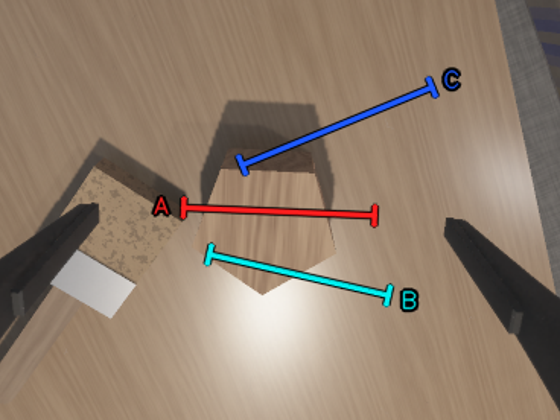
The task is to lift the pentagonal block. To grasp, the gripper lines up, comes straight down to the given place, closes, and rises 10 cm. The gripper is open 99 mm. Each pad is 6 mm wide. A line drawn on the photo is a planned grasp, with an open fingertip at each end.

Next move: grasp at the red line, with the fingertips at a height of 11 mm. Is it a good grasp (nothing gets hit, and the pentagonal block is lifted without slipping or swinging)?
Yes.
